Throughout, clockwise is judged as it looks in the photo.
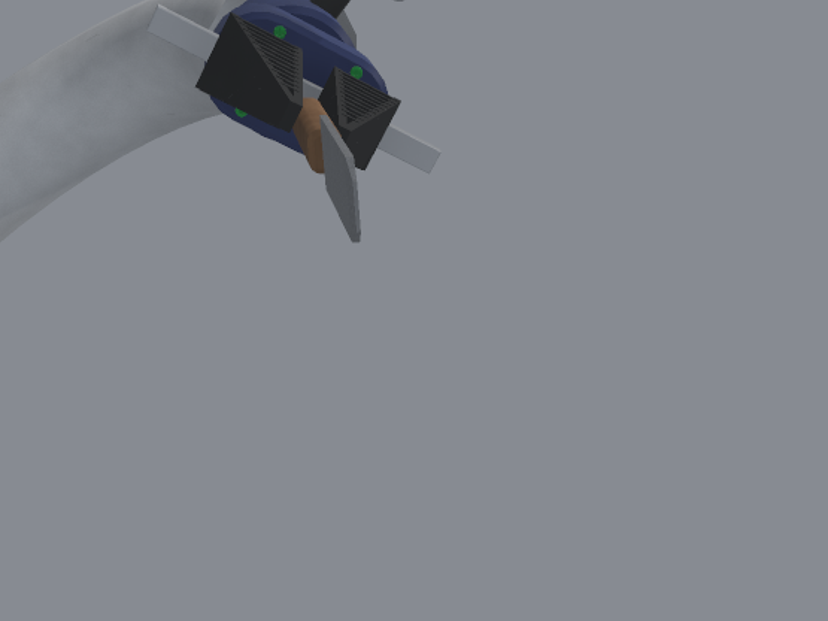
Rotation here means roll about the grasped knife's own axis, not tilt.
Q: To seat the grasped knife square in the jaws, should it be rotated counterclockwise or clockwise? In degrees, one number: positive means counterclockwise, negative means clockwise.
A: -32

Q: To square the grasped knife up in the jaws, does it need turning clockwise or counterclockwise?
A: Clockwise
